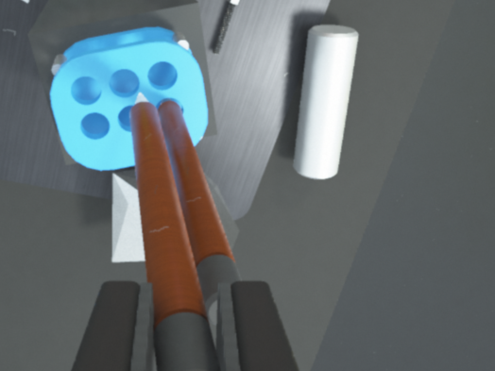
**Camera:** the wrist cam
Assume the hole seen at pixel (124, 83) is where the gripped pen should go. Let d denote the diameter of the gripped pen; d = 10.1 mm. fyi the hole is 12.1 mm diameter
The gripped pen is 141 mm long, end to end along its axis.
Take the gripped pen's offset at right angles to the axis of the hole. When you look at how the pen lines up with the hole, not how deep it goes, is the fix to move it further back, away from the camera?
No
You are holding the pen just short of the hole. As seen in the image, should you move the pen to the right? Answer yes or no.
No
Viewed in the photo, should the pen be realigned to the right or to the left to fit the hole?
Left
